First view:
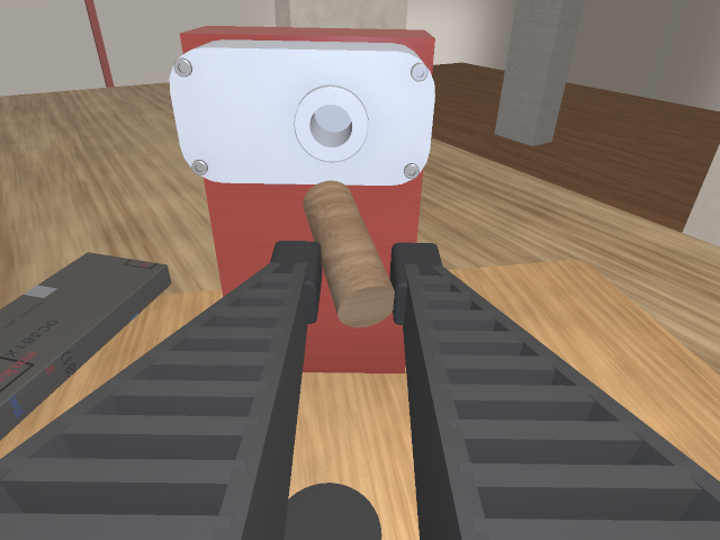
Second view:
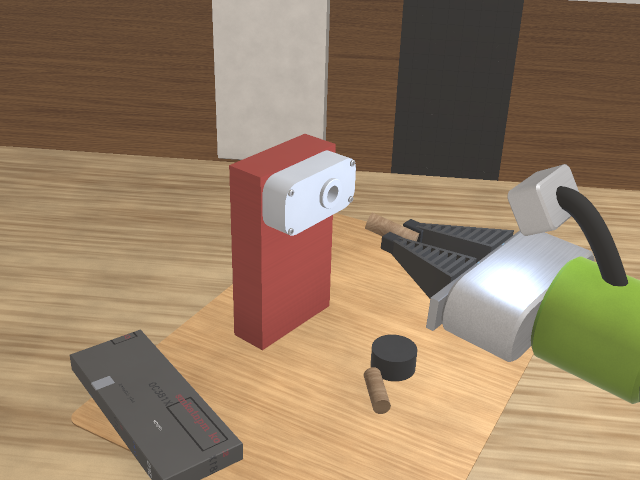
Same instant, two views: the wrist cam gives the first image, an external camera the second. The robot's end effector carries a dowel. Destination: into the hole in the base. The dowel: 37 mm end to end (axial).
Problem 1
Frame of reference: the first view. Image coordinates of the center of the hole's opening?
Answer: [331, 126]
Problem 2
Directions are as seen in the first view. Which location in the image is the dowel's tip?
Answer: [327, 201]
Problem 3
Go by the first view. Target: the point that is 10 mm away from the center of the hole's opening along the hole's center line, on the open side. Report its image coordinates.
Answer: [329, 135]
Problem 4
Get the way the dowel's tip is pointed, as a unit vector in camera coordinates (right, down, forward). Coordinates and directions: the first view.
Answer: [-0.27, -0.69, 0.67]
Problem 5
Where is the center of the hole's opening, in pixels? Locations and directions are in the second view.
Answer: [332, 194]
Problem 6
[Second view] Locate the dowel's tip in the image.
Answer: [368, 220]
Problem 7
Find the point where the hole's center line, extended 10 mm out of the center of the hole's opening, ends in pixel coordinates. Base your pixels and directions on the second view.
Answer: [343, 198]
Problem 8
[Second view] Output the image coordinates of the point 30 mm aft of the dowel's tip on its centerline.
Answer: [406, 237]
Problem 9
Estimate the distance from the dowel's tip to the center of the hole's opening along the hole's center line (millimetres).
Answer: 33.7 mm
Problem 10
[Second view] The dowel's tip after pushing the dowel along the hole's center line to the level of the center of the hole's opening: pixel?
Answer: [332, 206]
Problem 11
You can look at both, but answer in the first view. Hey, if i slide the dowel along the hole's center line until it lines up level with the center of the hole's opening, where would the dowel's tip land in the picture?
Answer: [333, 159]
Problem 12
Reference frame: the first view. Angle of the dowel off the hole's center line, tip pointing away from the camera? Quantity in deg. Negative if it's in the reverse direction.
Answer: -10.8
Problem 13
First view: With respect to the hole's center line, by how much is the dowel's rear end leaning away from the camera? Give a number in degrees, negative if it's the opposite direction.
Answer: 10.8
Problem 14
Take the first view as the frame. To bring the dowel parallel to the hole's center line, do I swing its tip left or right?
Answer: Right
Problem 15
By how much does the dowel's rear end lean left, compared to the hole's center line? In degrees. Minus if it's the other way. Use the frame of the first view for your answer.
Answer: -18.4
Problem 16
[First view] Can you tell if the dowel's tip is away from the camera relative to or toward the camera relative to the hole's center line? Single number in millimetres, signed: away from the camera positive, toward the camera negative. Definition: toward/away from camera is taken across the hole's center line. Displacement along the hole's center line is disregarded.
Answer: 10.3
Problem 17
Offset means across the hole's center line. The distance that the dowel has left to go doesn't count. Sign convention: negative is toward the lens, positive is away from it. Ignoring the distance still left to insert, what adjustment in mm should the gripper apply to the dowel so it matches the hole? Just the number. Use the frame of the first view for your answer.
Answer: -10.3
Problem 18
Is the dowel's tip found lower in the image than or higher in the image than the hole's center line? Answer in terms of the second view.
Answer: Lower
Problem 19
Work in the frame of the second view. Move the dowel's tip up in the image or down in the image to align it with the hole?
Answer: Up
